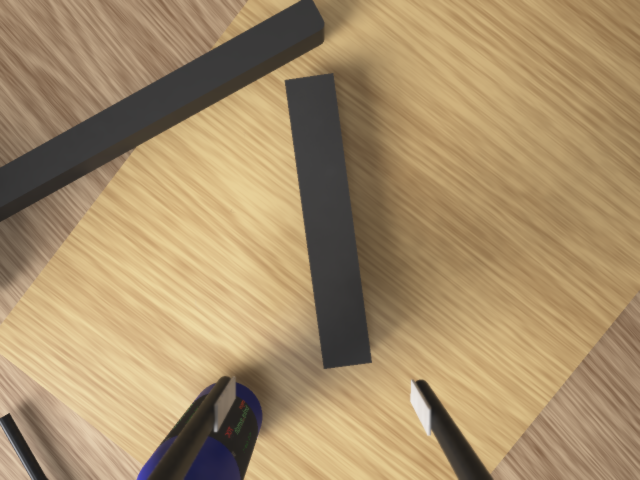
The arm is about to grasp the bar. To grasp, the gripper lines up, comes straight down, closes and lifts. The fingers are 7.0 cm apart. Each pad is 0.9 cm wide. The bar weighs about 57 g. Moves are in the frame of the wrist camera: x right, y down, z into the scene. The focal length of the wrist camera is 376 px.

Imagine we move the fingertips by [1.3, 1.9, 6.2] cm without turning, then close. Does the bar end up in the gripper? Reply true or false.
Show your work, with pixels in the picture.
Open fingertips: [282, 378] and [406, 380]
Their height above the table: 0.3 cm
Way in: clear.
Between the pads: nothing. They close 0.6 cm to the side of it.
Answer: false

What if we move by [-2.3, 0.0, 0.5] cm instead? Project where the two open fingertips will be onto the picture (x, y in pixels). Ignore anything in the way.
[183, 382] and [352, 385]

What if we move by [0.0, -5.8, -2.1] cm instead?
[222, 243] and [425, 246]

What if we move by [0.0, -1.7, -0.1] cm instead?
[235, 346] and [411, 349]

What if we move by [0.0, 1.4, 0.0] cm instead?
[235, 422] and [410, 426]

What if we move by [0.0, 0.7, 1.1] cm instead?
[241, 392] and [404, 395]
